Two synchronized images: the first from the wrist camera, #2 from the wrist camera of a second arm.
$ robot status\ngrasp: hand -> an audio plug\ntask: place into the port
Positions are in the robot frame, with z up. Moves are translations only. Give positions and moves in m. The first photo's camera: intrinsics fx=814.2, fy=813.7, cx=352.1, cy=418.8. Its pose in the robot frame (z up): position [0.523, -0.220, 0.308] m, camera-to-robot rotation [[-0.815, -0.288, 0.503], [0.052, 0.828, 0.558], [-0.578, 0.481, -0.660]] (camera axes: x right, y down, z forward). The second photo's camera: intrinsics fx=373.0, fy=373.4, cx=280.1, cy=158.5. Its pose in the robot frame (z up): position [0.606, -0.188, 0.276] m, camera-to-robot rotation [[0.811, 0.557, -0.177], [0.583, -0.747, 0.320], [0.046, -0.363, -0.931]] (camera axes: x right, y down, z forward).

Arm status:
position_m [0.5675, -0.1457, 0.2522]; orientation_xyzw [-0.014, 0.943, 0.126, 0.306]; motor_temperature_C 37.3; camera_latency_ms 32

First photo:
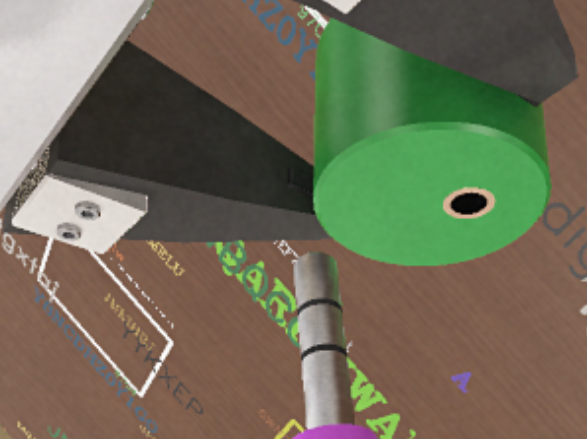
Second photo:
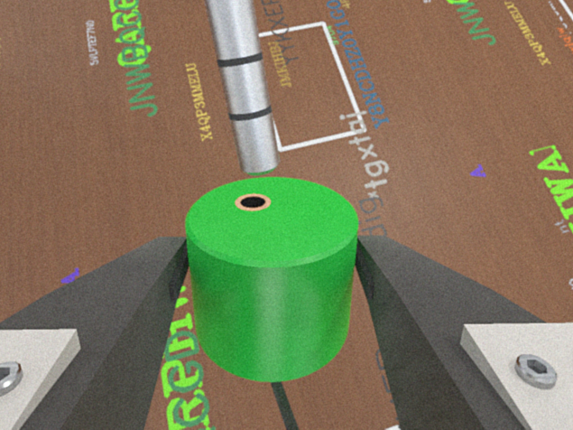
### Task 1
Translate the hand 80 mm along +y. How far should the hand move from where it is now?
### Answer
[0.0000, 0.0800, 0.0000]
